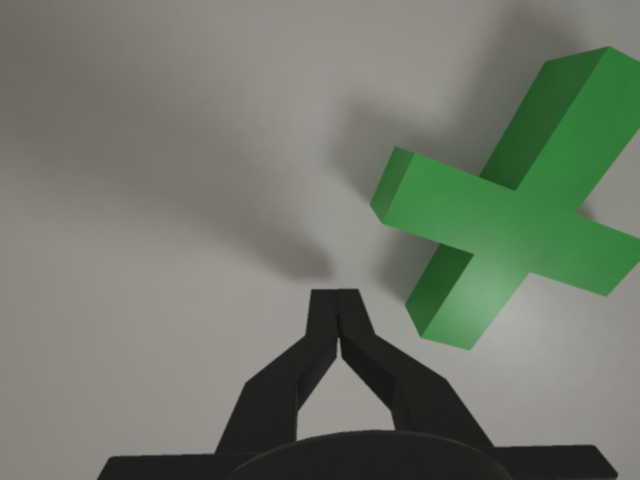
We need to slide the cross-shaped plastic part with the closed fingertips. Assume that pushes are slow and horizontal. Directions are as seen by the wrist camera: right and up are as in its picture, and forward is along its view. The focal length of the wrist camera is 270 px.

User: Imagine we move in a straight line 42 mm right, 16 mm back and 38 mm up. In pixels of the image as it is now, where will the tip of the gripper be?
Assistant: (447, 209)

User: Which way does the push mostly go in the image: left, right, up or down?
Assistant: right

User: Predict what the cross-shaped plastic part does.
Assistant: It slides, and turns clockwise by about 15° (seen from above).

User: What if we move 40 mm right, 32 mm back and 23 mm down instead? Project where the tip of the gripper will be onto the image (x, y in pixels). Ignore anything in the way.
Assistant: (463, 393)

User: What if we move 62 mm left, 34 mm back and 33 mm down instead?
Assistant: (141, 431)

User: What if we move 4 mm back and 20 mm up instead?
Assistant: (334, 254)

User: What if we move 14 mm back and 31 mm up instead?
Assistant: (336, 229)

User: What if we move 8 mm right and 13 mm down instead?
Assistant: (352, 329)
